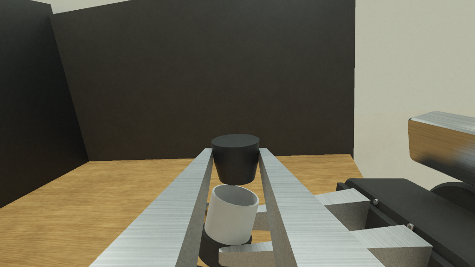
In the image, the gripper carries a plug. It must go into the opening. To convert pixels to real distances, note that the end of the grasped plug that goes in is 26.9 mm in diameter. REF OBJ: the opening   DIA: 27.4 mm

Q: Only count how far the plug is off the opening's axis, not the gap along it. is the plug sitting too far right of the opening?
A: no

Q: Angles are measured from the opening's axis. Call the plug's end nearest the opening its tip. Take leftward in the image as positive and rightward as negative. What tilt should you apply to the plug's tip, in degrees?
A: 14°

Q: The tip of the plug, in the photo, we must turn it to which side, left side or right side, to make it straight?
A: left

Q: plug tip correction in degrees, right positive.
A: -14

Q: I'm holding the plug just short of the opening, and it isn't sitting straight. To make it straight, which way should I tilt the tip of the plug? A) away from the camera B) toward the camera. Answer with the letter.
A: B

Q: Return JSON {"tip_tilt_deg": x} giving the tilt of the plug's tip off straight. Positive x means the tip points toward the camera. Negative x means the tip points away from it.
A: {"tip_tilt_deg": -4}

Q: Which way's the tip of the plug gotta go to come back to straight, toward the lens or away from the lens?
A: Toward
